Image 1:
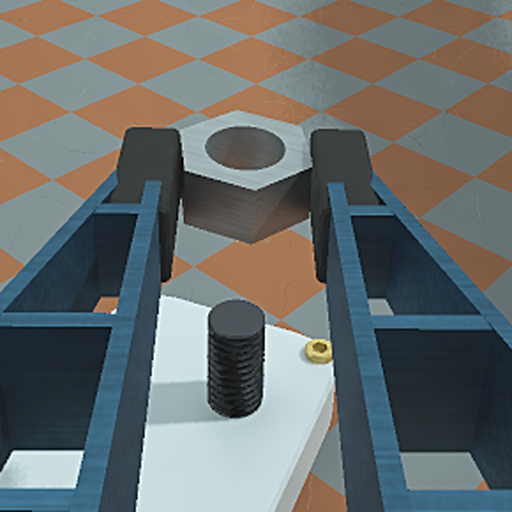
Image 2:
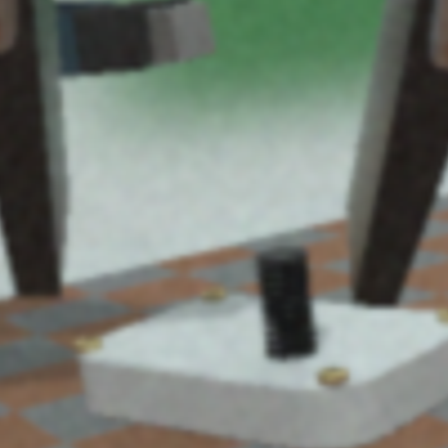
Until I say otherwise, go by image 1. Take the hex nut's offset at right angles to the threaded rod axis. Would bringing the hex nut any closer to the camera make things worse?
Yes

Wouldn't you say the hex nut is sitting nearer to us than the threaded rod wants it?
Yes

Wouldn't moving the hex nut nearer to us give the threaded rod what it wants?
No

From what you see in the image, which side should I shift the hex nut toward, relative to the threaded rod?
The left

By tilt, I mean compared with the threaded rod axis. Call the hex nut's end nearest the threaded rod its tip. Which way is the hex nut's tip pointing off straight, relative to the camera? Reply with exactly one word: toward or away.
away
